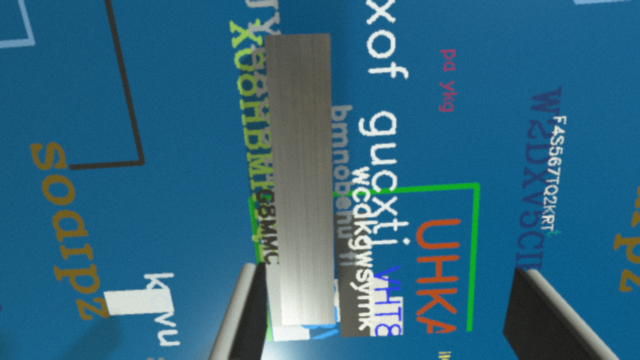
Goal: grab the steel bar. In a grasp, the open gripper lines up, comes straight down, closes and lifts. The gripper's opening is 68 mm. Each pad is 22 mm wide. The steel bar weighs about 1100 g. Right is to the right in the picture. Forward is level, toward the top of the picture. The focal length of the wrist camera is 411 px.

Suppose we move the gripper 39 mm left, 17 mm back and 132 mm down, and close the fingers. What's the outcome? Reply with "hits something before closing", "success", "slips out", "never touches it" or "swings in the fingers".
success
